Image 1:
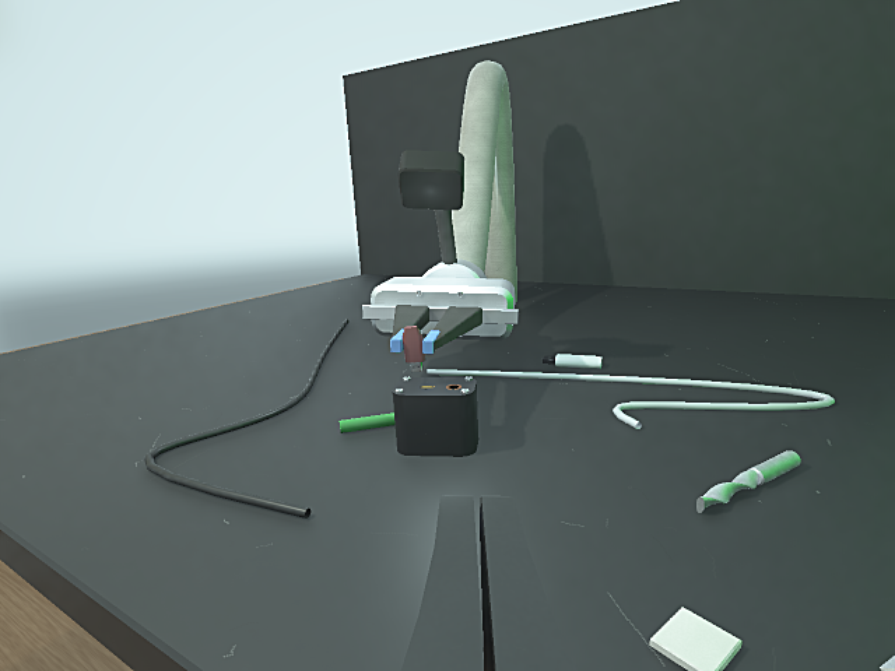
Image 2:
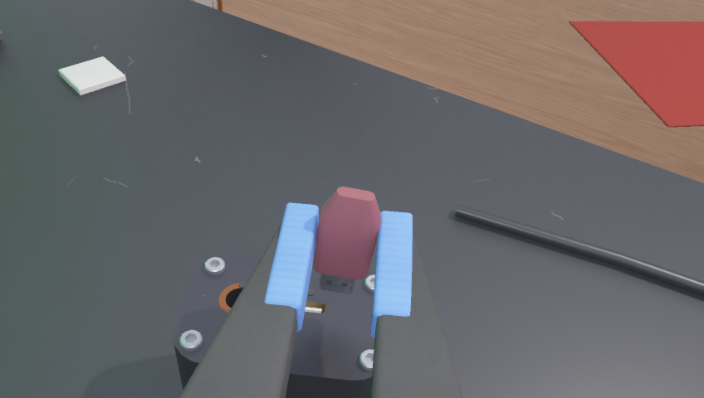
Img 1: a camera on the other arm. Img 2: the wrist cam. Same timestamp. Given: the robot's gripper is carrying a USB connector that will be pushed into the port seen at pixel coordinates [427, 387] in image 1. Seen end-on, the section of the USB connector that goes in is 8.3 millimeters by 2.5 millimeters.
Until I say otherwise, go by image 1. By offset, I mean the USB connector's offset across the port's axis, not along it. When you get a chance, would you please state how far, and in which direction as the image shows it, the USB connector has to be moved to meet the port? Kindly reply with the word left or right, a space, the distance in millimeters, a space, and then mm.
right 5.8 mm
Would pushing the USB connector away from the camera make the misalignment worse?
Yes
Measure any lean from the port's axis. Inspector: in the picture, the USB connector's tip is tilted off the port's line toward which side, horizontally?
Right
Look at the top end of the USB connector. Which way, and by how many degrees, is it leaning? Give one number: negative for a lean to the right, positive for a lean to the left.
+4.1°
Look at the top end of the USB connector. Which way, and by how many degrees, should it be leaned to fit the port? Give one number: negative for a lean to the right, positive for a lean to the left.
-4.1°
